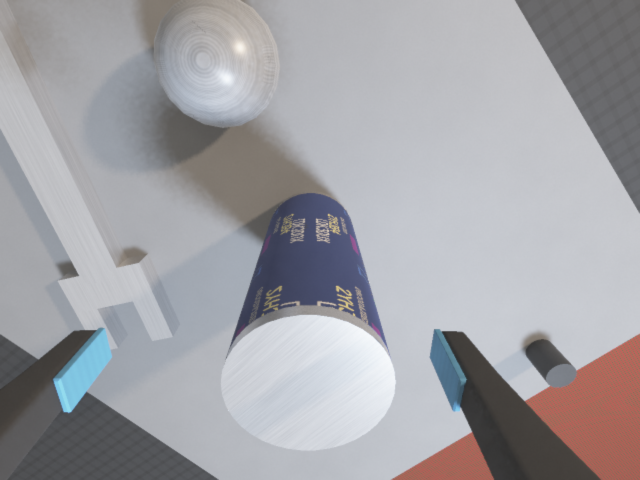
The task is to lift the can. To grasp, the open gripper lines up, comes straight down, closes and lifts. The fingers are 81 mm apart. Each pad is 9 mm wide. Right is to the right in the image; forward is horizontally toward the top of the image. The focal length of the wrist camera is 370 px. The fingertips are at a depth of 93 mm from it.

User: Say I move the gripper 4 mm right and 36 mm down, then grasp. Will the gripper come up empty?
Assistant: Yes.

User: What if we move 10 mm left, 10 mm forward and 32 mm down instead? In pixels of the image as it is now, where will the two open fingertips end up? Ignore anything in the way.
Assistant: (122, 251) and (375, 253)

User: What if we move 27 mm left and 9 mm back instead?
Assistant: (11, 371) and (325, 371)
